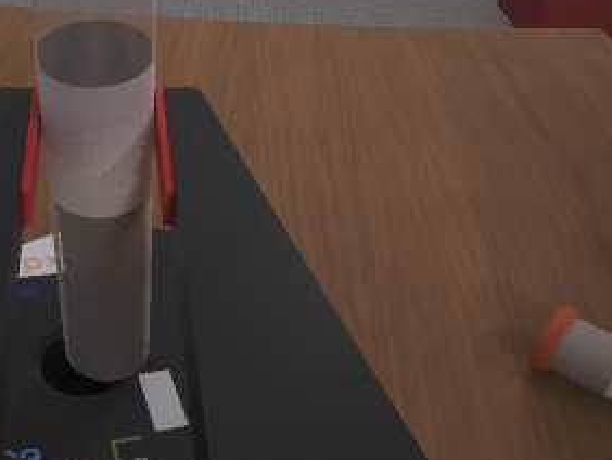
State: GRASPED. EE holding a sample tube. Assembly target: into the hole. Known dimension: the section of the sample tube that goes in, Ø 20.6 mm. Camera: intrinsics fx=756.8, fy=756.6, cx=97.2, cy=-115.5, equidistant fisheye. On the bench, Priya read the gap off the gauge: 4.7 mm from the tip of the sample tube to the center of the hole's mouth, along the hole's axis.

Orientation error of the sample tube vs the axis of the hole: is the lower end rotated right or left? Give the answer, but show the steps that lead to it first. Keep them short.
Lower end at (107, 349)
50 mm back along its center line: (101, 220)
If it were straight, that would be at (108, 199)
The difference has a component of 7.4 px left
At about 4.82 px/mm, that's 7.4 / 4.82 = 1.5 mm
Its top leans asin(1.5 / 50) = 2° that way, so its lower end points right
So: right
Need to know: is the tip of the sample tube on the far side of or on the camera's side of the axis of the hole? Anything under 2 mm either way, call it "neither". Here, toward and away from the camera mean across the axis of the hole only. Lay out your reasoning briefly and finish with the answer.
Lower end at (107, 349), hole at (82, 359)
Gap along the axis ≈ 4.7 mm
Pushed straight in, it lands at (107, 360)
Its miss has a component of 0.7 px towards the camera
Scale that way ≈ 2.88 px/mm
Offset = 0.7 / 2.88 = 0.2 mm
So: neither
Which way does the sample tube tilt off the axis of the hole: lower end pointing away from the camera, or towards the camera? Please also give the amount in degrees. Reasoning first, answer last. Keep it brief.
If it were straight, the sample tube would be seen about 40° from end-on
It's seen about 33° from end-on
Its top leans 40 - 33 = 7° towards the camera, so its lower end points away from the camera
So: 7 deg away
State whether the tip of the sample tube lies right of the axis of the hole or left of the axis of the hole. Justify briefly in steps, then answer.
Lower end at (107, 349), hole at (82, 359)
Gap along the axis ≈ 4.7 mm
Pushed straight in, it lands at (107, 360)
Its miss has a component of 24.8 px right
Scale that way ≈ 3.99 px/mm
Offset = 24.8 / 3.99 = 6.2 mm
So: right
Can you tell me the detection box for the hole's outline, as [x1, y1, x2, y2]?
[39, 329, 125, 391]
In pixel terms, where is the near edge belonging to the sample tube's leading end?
(108, 379)
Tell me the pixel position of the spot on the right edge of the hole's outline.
(125, 359)
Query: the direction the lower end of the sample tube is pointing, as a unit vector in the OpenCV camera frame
[0.03, 0.93, 0.38]
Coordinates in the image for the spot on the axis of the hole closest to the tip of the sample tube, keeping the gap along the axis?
(82, 348)
